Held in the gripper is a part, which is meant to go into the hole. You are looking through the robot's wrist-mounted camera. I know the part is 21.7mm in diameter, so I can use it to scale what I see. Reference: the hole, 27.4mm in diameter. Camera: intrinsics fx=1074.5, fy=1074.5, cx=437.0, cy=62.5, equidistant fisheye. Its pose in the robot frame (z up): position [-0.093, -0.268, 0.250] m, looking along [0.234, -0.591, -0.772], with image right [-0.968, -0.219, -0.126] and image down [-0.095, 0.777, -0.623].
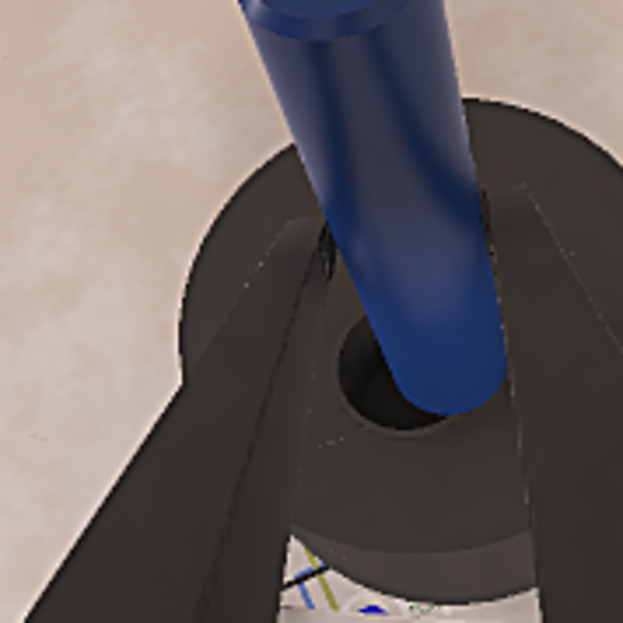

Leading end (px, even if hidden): [450, 364]
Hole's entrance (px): [408, 362]
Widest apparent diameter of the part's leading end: 98 px
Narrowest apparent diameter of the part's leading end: 88 px
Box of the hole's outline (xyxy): [337, 299, 479, 429]
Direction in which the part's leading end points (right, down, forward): [0.13, 0.62, 0.77]
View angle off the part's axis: 24 degrees
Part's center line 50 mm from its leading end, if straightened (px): [411, 234]
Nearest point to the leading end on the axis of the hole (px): [408, 362]
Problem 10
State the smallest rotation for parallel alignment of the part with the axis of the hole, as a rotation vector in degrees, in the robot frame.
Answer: [0, 0, 0]
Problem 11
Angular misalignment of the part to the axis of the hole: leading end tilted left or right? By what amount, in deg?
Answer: 0 degrees
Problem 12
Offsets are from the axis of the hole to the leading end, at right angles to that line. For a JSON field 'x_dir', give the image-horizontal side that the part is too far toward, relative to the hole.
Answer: right
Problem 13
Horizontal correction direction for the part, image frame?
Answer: left
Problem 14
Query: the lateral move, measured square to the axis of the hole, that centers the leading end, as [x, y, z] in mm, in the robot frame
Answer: [8.1, 1.1, 0.0]
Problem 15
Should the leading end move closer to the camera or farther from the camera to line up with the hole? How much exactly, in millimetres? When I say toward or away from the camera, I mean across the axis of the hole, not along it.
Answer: Farther, 3.1 mm
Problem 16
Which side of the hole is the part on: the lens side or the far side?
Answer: the lens side
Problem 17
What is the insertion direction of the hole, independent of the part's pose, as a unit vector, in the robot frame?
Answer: [0.00, 0.00, -1.00]
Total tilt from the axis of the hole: 0 degrees
